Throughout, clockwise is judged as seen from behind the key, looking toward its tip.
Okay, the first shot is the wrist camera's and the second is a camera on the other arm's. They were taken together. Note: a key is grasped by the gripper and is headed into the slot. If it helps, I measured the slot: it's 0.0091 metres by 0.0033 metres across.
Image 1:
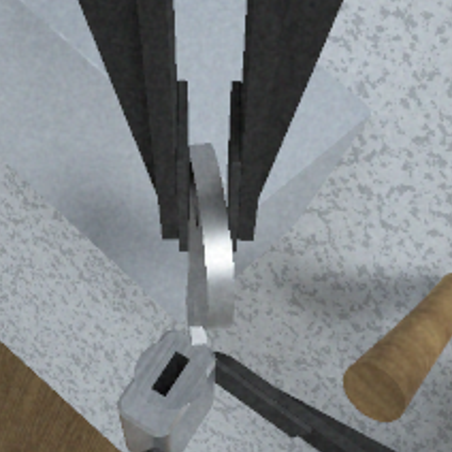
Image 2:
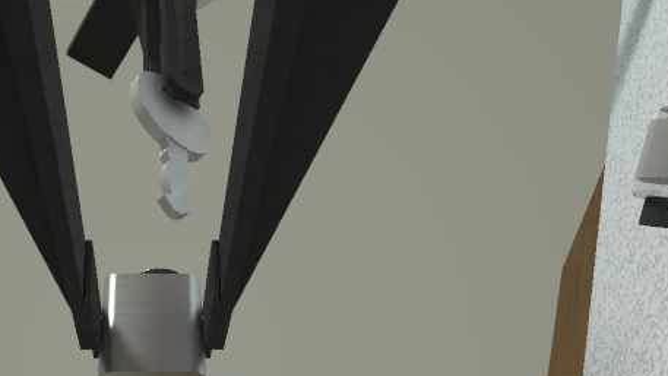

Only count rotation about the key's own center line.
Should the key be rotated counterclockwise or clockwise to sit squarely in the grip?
Clockwise

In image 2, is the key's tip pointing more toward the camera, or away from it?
Toward
